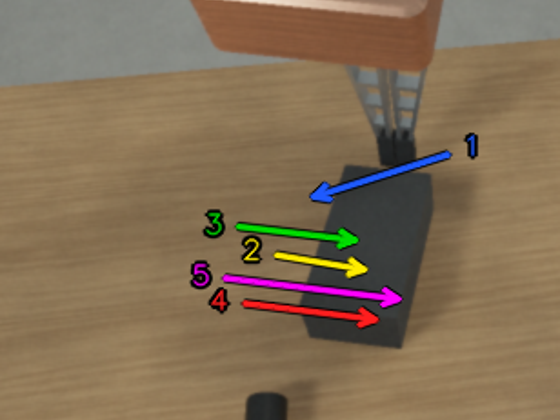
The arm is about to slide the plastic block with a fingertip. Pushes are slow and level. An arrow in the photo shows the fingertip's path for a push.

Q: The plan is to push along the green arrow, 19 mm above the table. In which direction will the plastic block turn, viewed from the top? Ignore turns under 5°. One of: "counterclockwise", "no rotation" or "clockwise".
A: no rotation

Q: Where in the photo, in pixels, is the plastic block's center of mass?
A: (372, 253)

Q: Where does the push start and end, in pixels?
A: From (238, 226) to (354, 240)
